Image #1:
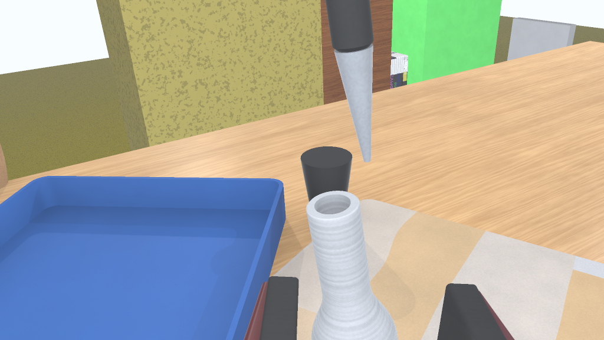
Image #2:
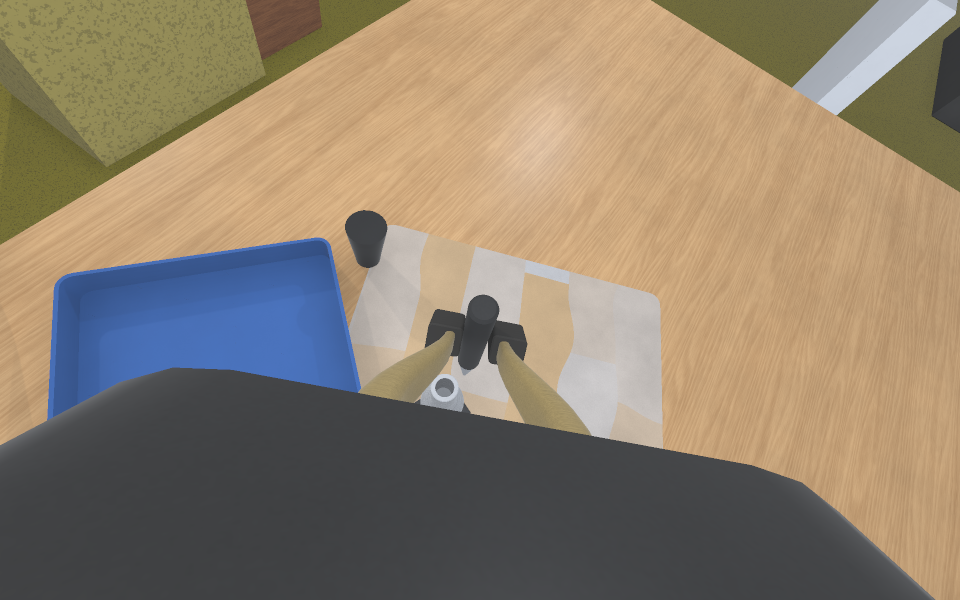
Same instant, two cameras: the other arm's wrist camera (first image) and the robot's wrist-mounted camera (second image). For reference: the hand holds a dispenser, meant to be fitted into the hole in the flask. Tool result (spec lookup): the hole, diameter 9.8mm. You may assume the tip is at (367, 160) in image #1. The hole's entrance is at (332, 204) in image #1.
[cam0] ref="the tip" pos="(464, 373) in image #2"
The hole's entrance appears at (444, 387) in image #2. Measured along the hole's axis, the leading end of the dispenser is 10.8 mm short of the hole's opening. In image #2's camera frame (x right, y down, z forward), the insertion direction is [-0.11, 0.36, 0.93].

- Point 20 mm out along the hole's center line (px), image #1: (321, 135)
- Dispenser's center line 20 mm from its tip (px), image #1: (358, 85)
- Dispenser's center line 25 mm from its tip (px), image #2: (468, 361)
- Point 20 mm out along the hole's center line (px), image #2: (446, 380)
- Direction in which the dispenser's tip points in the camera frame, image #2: [-0.10, 0.37, 0.92]
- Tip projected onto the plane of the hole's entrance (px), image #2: (462, 377)
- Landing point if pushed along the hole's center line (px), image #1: (371, 196)

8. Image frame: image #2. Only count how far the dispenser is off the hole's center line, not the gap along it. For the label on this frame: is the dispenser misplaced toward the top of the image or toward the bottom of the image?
Top

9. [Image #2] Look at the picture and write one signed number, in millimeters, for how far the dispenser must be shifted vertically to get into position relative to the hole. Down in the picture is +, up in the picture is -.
+5.1 mm

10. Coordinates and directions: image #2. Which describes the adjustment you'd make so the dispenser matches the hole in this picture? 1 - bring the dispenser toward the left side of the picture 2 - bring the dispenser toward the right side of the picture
1

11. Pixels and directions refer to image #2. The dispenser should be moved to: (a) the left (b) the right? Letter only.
a

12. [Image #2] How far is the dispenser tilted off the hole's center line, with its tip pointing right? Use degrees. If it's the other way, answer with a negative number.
+0.6
